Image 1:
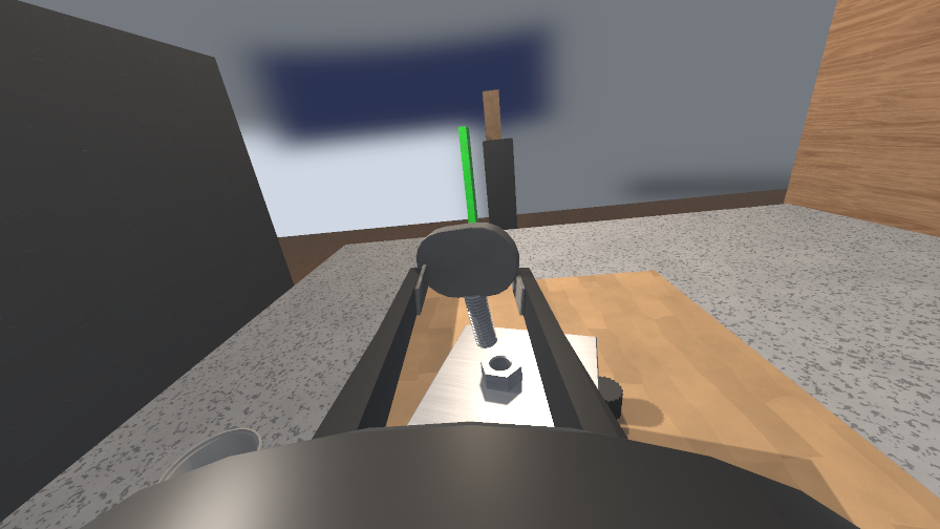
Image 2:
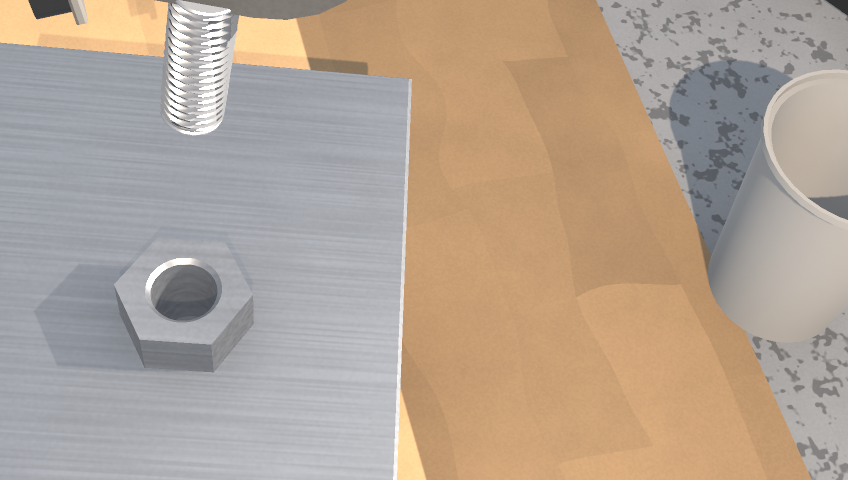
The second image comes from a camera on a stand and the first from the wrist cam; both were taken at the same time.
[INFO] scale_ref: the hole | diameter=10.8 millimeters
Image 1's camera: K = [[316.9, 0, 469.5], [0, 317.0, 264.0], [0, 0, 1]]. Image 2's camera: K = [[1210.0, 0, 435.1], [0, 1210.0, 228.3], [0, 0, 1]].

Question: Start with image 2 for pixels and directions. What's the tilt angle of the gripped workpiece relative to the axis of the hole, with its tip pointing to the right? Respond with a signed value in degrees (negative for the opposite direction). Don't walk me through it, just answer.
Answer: -7

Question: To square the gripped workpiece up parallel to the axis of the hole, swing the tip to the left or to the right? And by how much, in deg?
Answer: right, 7 degrees

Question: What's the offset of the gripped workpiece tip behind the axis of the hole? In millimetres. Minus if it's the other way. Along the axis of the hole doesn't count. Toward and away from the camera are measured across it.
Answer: +16.2

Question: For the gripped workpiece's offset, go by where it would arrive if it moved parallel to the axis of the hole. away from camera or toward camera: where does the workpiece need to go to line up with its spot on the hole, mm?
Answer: toward camera, 16.2 mm

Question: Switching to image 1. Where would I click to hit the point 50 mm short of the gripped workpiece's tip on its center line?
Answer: (460, 239)

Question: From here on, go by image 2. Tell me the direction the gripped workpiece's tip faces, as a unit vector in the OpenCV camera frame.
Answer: [-0.23, 0.58, 0.78]

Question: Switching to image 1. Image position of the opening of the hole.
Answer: (500, 362)

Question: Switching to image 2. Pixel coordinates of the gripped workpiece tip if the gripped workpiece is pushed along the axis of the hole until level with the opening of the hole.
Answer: (199, 206)

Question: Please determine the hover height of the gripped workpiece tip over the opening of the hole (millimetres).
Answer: 25.4 mm

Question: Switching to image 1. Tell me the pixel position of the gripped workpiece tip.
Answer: (487, 341)

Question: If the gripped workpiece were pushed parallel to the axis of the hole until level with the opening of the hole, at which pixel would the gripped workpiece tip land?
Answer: (491, 385)

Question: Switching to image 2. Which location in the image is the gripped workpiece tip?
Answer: (192, 112)

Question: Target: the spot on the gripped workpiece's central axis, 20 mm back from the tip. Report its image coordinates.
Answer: (202, 20)

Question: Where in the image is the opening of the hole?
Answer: (183, 289)

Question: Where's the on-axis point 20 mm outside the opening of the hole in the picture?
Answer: (175, 221)

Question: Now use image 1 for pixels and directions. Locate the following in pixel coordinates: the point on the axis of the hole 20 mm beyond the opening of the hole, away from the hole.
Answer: (497, 331)

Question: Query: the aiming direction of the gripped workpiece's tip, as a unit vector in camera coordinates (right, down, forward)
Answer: [0.23, 0.90, 0.37]
